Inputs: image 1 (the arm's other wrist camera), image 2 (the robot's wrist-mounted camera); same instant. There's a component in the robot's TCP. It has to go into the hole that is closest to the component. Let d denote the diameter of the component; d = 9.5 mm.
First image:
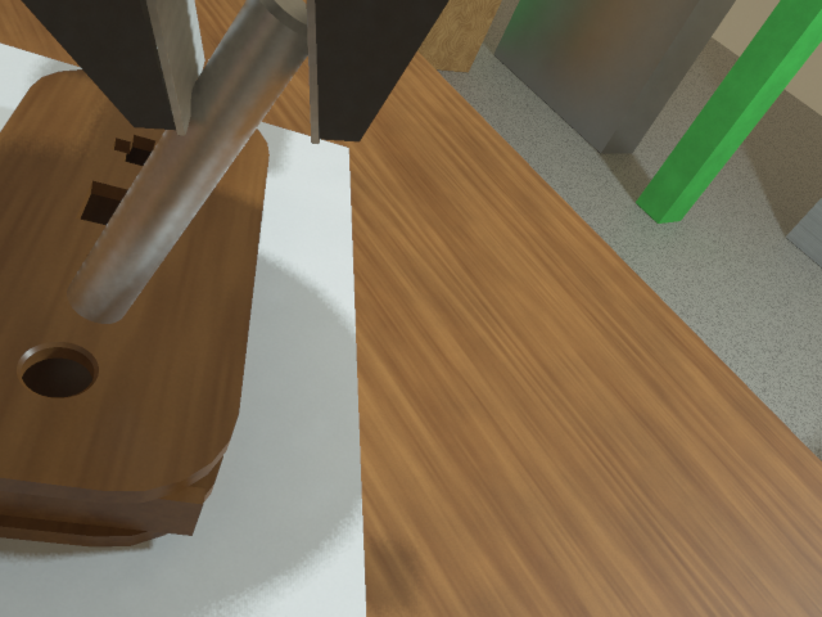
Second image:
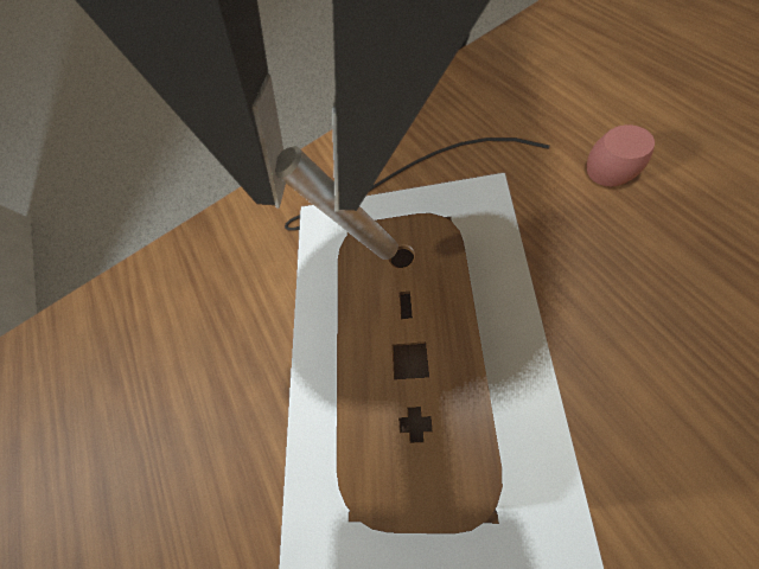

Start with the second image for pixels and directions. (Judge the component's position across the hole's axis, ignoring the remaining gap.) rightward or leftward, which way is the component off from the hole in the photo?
leftward

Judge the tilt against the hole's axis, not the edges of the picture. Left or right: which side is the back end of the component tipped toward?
Left

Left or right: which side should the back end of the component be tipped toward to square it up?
Right

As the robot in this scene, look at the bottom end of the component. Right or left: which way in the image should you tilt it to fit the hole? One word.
left

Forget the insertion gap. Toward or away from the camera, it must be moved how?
Away from the camera

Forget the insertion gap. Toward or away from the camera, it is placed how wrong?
Too much toward the camera

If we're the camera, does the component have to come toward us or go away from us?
away from us
